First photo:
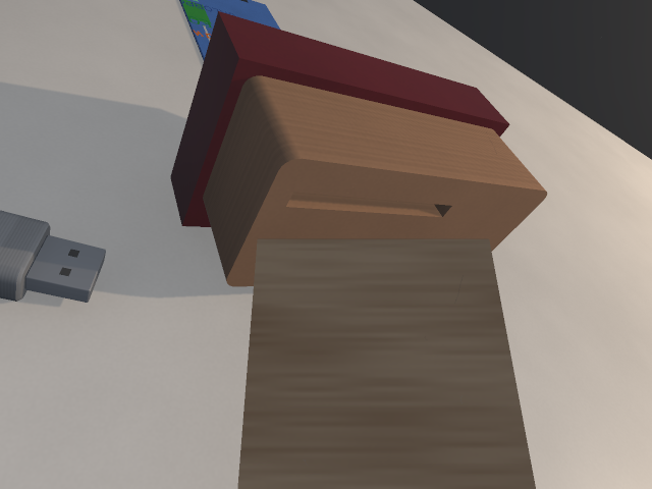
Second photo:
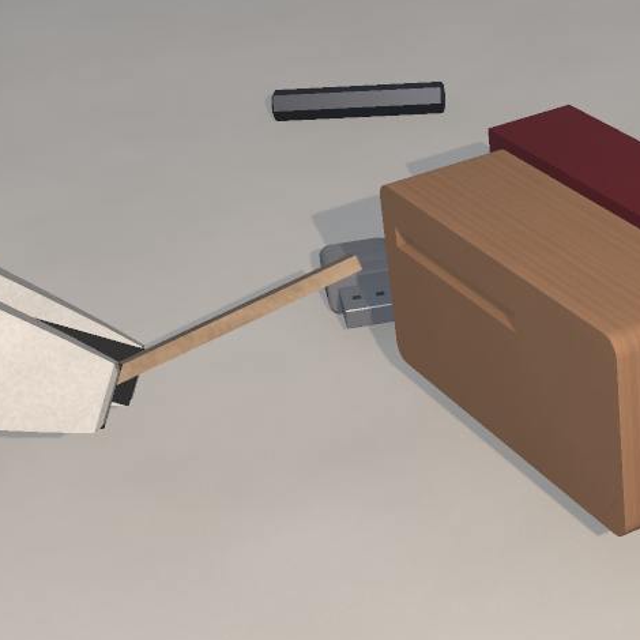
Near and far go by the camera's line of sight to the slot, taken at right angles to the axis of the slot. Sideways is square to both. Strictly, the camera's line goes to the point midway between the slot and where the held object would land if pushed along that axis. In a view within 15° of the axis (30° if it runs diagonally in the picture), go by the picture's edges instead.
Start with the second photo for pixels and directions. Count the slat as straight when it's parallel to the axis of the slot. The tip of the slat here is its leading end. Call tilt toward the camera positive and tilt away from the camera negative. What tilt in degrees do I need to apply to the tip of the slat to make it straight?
-20°
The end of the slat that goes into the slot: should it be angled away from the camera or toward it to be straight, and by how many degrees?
Away from the camera, 20°
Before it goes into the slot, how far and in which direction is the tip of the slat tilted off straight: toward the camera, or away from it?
20° toward the camera
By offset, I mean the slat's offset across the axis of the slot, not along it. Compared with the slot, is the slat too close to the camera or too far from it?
Too far
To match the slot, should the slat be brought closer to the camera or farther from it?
Closer
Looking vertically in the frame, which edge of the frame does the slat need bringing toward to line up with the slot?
The bottom edge
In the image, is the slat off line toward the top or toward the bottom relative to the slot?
Toward the top
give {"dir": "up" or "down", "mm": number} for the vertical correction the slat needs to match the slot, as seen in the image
{"dir": "down", "mm": 8.6}
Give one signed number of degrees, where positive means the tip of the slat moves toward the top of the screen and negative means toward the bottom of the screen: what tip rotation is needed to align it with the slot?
-7
